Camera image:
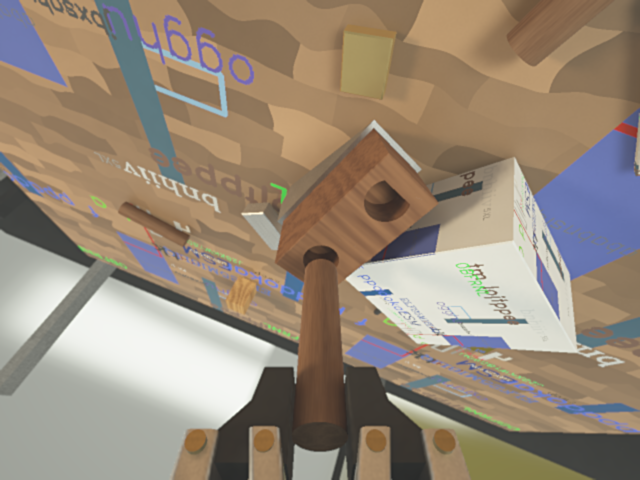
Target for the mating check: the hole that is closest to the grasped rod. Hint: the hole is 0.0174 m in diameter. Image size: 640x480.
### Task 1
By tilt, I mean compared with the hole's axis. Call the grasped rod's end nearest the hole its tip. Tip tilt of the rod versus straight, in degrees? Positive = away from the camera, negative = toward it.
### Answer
+2°
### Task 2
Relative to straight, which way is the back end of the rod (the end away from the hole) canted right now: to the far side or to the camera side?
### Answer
Camera side
